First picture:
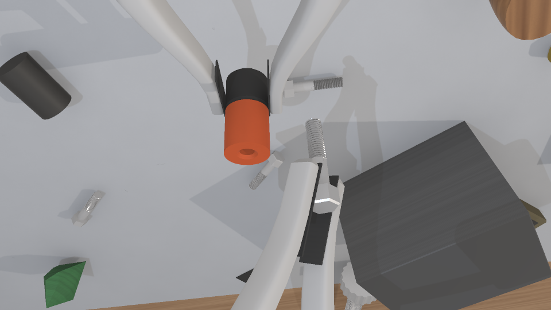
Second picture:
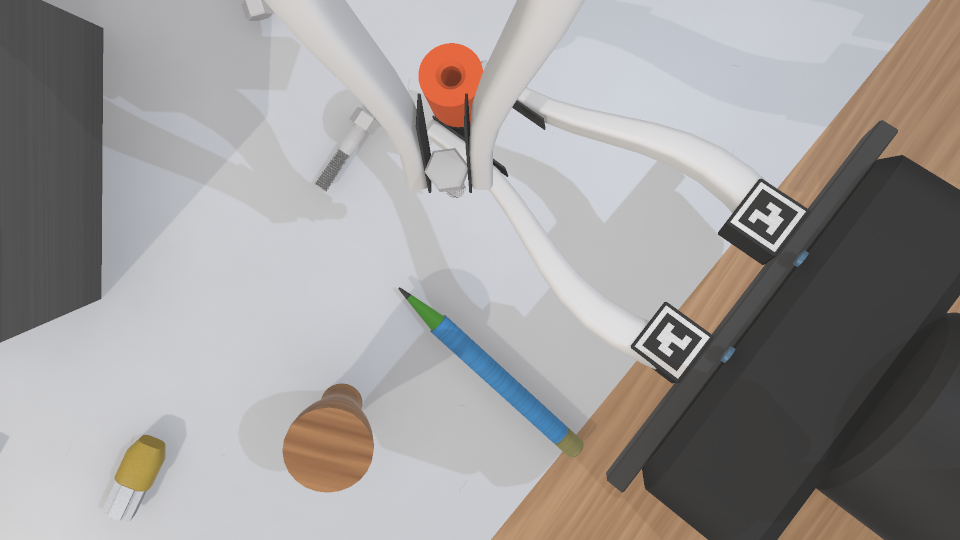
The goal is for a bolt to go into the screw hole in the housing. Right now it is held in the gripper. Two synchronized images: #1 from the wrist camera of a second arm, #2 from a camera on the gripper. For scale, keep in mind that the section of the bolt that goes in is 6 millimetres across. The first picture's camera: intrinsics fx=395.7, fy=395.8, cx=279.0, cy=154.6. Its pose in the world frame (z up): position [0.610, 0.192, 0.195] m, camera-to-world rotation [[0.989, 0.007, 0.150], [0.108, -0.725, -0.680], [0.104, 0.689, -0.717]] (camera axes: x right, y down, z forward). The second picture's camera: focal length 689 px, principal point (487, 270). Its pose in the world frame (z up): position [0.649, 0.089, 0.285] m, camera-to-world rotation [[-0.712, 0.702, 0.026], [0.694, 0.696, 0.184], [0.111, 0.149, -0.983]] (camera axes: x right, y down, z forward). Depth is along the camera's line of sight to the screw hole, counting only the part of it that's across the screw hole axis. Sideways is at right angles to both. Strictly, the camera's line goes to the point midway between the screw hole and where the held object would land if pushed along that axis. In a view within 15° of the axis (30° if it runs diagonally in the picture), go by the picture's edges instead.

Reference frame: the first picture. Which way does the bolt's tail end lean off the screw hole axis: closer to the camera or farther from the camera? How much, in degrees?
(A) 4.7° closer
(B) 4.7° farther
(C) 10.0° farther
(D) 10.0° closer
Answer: A
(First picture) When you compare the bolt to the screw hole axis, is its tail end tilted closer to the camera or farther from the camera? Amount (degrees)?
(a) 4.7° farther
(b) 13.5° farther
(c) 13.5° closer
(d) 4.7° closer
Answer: d
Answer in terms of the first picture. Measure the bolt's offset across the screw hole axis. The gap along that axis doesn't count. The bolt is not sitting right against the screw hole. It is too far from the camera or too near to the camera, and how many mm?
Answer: Too near to the camera, by 21.8 mm.
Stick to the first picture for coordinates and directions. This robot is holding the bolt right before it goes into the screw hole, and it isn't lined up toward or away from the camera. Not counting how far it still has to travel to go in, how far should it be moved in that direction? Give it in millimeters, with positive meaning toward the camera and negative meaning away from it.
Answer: -21.8 mm
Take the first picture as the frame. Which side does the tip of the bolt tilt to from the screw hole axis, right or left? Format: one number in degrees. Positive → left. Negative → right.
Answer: 0.8
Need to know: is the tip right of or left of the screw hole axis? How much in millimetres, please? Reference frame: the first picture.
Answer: 26.3 mm right
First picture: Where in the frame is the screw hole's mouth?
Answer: (247, 154)
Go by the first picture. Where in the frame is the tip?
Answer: (313, 122)
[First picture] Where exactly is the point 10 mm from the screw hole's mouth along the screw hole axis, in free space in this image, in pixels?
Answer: (247, 175)
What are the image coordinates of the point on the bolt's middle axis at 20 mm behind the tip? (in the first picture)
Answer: (318, 168)
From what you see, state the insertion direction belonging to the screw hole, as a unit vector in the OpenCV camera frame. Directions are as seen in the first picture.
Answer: [-0.04, -0.87, 0.49]
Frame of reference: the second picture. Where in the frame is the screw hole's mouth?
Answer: (450, 74)
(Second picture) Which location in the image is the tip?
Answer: (455, 188)
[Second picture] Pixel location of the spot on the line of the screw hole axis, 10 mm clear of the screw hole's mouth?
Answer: (445, 61)
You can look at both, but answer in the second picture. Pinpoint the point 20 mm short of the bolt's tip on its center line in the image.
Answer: (450, 177)
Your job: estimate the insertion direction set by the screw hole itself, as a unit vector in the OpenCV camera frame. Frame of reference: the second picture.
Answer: [0.08, 0.08, 0.99]
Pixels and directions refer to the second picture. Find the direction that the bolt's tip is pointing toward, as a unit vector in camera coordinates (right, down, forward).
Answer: [0.02, 0.02, 1.00]
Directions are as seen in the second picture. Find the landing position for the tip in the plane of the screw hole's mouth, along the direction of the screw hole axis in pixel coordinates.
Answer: (455, 188)
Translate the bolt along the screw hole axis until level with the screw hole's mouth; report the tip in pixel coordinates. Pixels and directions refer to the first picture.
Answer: (313, 121)
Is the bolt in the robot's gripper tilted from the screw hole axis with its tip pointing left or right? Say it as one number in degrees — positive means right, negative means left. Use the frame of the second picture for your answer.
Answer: -1.7
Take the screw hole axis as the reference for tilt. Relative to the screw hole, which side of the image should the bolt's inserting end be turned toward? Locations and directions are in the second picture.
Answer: Right
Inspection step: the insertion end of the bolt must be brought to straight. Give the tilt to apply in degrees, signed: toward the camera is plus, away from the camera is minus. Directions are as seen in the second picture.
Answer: 4.5°
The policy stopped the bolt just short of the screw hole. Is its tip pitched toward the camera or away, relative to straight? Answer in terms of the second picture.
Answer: Its tip is pitched away from the camera.
